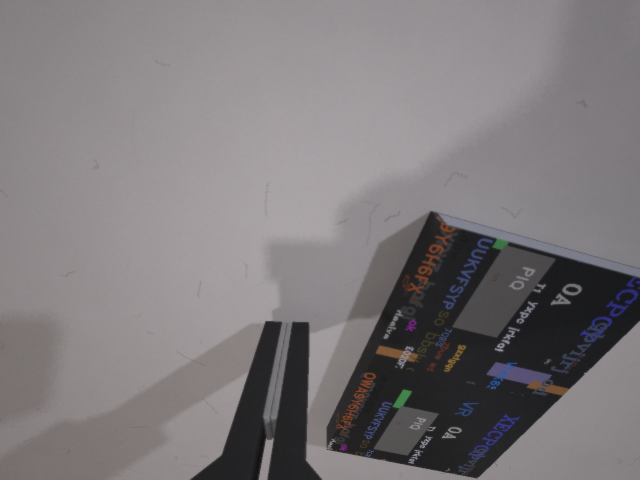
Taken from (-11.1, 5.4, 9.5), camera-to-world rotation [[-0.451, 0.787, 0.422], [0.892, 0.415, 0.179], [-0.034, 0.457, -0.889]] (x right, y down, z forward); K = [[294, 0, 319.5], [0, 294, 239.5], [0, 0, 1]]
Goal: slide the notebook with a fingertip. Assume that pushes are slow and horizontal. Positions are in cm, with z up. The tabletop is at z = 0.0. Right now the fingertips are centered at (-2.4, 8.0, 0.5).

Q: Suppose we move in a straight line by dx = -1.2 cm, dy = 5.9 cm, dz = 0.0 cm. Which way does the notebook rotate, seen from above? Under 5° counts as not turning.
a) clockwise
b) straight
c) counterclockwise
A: b

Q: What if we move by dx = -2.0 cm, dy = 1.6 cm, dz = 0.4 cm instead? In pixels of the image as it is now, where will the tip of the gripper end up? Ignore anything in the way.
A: (344, 320)
